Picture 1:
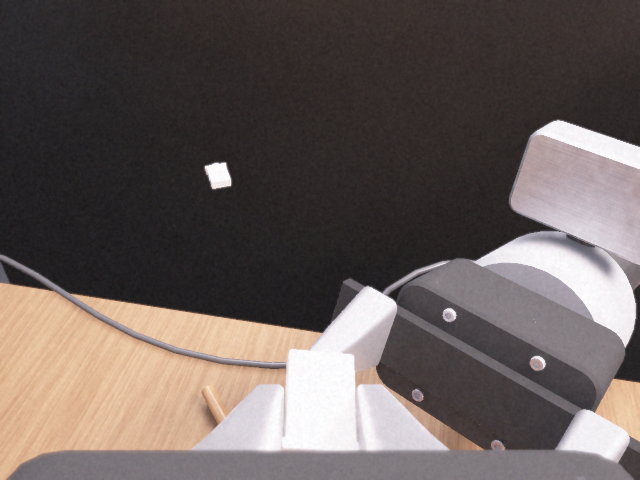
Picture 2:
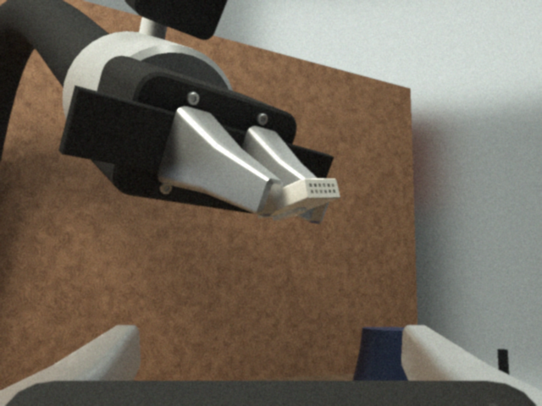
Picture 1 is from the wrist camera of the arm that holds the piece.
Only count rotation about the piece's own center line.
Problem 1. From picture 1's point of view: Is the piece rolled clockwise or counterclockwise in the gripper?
Clockwise
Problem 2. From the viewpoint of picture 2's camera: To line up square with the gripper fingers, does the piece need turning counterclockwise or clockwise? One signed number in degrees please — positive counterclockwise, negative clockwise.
-9
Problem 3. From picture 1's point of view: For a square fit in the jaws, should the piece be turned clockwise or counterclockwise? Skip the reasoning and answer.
Counterclockwise
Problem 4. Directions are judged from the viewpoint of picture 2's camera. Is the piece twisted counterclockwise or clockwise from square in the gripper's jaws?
Counterclockwise
